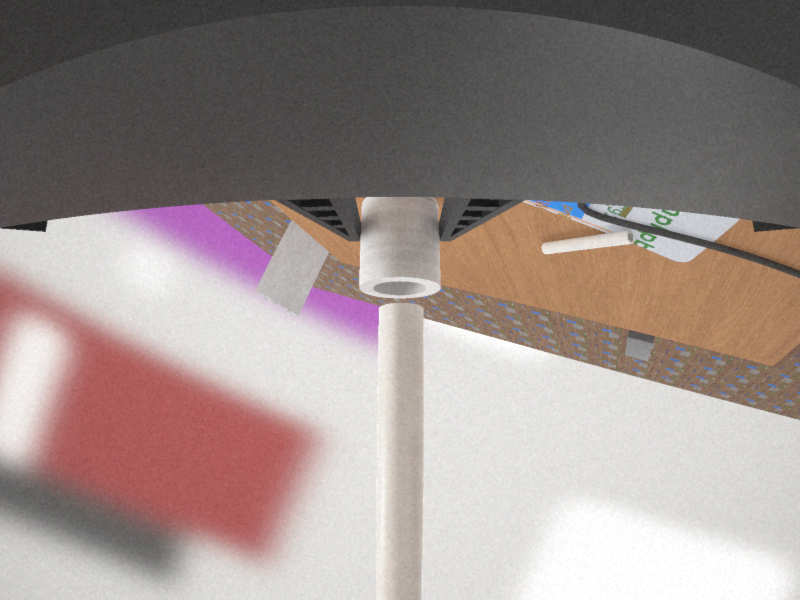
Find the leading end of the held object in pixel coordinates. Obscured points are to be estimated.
[401, 309]
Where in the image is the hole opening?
[399, 288]
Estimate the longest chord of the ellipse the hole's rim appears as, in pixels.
54 px
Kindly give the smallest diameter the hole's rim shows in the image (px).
14 px
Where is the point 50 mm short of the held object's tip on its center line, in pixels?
[400, 491]
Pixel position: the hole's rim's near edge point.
[399, 281]
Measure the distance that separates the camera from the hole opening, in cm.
11.9 cm
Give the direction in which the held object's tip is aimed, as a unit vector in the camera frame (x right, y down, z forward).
[0.01, -0.96, 0.29]
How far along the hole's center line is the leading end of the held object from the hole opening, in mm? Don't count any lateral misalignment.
5.0 mm
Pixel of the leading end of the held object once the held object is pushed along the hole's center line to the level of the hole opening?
[401, 292]
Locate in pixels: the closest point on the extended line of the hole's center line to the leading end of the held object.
[399, 306]
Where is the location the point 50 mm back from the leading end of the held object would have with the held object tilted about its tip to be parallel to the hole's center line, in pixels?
[401, 489]
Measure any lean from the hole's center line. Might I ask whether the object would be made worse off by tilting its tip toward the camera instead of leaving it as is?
No
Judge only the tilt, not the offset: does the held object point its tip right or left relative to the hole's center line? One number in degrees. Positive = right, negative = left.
0.3
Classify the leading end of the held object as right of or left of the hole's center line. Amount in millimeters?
right, 0.4 mm
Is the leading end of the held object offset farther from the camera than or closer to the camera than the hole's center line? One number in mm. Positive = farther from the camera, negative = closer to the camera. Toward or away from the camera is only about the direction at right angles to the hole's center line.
3.6
